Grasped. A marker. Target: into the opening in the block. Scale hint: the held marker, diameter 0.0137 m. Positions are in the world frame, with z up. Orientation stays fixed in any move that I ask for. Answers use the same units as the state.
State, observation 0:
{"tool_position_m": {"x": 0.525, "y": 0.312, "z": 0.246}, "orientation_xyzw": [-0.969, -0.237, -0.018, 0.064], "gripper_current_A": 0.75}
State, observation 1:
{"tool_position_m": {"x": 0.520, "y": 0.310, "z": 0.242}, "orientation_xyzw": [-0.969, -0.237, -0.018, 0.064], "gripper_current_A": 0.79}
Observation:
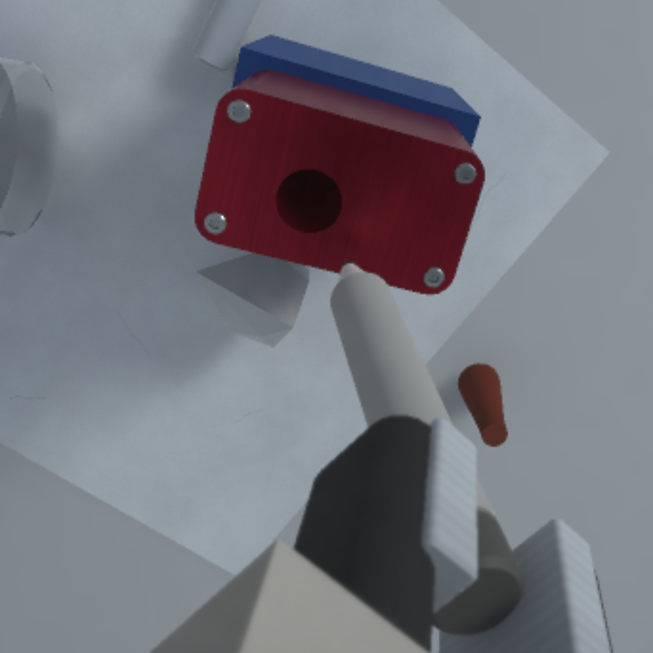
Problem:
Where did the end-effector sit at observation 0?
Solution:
{"x": 0.525, "y": 0.312, "z": 0.246}

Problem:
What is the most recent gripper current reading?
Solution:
0.79 A

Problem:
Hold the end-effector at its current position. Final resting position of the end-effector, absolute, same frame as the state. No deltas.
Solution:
{"x": 0.520, "y": 0.310, "z": 0.242}
